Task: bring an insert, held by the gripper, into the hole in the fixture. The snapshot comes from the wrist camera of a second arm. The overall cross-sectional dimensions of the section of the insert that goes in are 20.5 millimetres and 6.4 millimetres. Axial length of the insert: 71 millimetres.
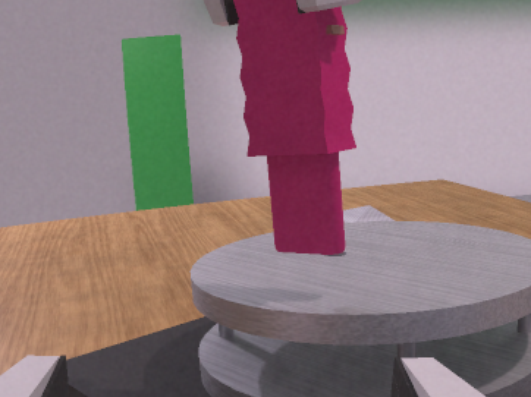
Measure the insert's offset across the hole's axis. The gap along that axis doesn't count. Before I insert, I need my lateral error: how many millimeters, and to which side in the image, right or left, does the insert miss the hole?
3 mm, left

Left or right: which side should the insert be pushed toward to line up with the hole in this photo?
right

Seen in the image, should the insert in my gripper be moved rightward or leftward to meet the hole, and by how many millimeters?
Rightward, 3 mm

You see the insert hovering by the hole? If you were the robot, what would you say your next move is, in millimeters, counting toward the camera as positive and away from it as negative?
-47 mm

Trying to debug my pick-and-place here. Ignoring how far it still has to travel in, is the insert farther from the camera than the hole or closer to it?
Closer
